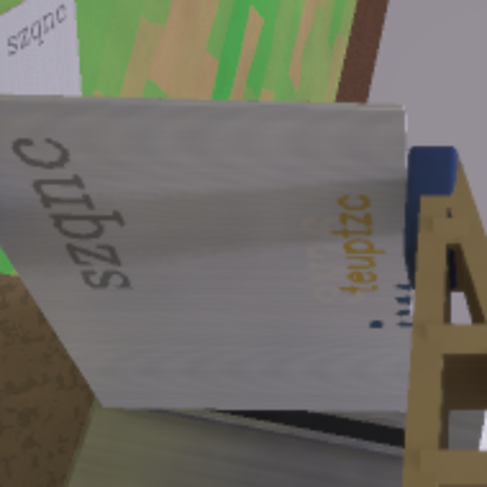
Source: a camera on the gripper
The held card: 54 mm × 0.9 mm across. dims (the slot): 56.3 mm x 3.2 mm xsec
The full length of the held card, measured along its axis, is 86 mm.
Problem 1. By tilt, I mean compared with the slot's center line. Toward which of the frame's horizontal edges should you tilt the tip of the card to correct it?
Toward the top edge

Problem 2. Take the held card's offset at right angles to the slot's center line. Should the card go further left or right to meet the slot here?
right

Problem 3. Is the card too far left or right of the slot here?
left

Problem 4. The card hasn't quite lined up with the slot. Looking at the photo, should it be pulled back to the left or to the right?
It should be pulled back to the right.

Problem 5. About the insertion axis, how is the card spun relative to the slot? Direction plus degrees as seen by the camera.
CCW 10°

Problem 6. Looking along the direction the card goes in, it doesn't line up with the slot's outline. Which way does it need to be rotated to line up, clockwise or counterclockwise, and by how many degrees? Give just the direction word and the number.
clockwise 10

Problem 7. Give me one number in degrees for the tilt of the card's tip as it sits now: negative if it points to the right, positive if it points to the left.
+2°

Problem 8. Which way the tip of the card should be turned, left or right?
It should be turned to the right.
